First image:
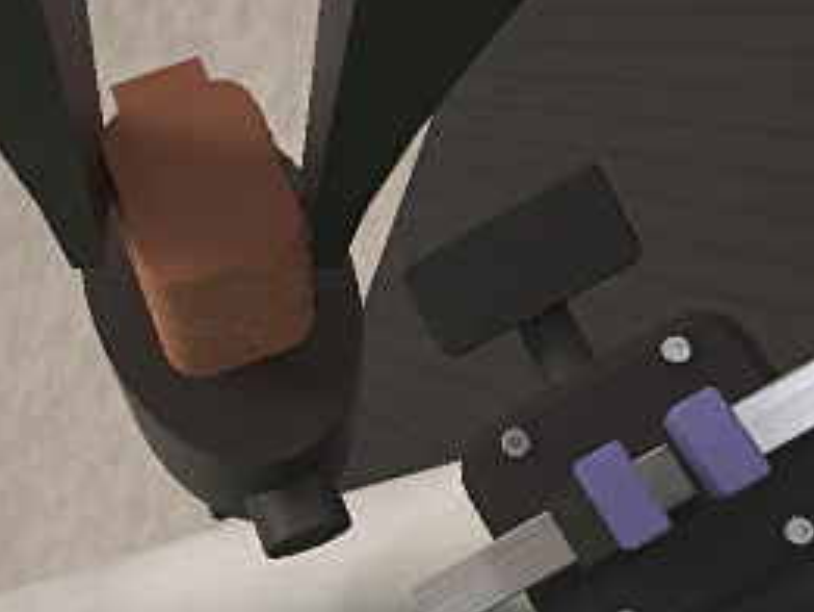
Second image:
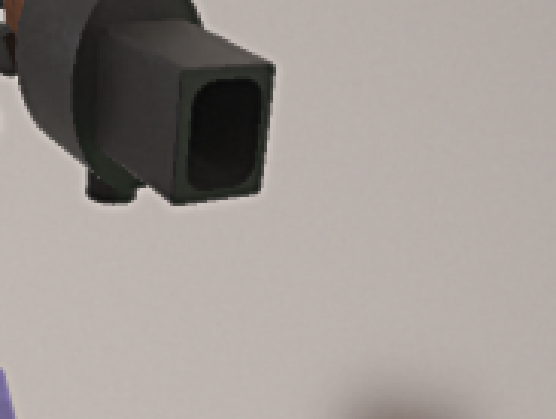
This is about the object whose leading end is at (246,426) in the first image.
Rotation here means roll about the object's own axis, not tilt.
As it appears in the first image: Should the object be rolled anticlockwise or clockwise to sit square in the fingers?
clockwise
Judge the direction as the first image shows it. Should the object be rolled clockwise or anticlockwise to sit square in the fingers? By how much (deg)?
clockwise, 19°
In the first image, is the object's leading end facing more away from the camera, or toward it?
away
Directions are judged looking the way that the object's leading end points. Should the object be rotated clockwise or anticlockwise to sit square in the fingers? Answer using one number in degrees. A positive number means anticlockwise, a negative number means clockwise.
-19
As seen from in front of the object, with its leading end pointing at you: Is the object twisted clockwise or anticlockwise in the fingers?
clockwise
